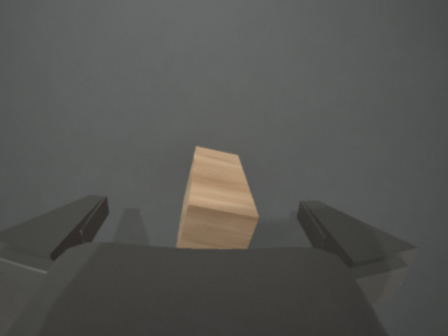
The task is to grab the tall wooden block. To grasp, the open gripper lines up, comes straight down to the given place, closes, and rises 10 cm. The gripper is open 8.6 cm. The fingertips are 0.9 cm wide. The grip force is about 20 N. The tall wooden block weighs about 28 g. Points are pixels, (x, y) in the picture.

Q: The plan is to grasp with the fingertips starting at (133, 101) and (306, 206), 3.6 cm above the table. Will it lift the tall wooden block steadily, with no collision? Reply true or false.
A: false
